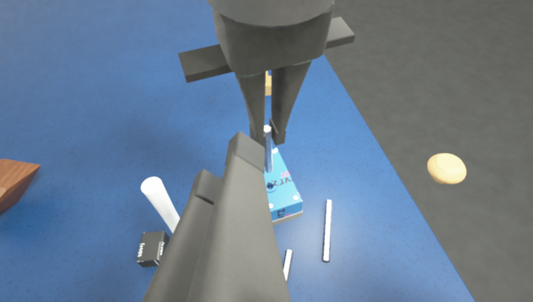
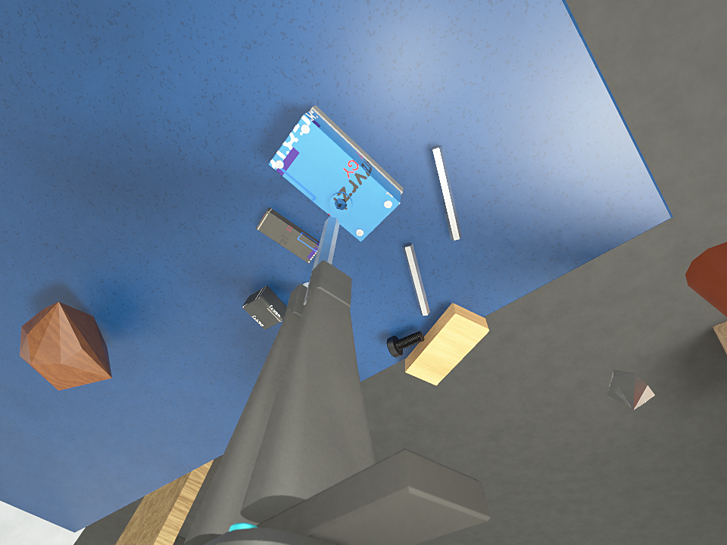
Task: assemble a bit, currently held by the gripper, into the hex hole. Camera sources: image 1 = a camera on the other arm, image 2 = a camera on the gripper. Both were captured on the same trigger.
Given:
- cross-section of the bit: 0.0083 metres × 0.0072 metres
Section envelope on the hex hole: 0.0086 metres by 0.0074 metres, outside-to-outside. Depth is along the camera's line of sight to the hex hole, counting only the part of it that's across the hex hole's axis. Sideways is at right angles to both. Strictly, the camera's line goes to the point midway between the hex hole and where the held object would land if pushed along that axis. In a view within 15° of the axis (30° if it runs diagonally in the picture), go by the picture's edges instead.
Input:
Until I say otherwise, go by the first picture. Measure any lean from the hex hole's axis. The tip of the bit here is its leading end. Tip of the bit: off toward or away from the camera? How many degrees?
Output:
Away, 7.1°

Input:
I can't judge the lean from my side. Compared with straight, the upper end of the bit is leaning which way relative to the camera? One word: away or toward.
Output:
toward

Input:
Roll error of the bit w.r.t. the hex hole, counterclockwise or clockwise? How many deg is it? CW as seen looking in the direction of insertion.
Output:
0.8° counterclockwise
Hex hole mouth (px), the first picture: (269, 185)
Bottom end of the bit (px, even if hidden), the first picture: (269, 170)
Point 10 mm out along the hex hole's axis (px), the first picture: (269, 180)
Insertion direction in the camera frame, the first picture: [0.04, 0.64, 0.77]
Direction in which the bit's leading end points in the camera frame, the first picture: [0.04, 0.54, 0.84]
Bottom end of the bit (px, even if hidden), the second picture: (332, 222)
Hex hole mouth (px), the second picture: (340, 204)
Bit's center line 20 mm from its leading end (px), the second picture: (328, 241)
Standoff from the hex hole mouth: 29 mm
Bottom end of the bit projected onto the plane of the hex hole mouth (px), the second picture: (340, 204)
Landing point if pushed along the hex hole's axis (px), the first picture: (269, 185)

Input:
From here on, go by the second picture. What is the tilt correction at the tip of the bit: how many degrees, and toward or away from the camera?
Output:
4.0° away from the camera
